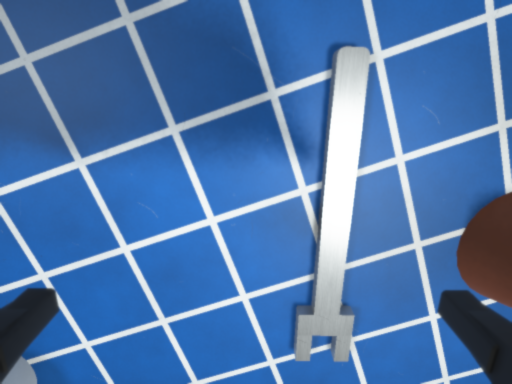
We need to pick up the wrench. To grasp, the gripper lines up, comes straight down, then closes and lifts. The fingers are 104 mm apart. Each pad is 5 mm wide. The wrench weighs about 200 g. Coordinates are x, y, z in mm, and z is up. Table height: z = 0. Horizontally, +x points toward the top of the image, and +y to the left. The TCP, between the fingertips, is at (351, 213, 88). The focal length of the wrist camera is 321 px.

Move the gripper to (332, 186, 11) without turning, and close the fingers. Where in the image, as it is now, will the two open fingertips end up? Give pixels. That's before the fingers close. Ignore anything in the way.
(203, 235) and (402, 237)

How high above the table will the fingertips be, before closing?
11 mm

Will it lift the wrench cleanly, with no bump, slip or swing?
No.

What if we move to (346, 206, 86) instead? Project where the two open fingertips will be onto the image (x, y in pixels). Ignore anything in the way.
(88, 310) and (455, 311)

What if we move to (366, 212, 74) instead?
(78, 225) and (426, 228)

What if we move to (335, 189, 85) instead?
(155, 337) and (504, 338)

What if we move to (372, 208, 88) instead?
(64, 227) and (474, 230)

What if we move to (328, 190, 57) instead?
(177, 298) and (443, 299)
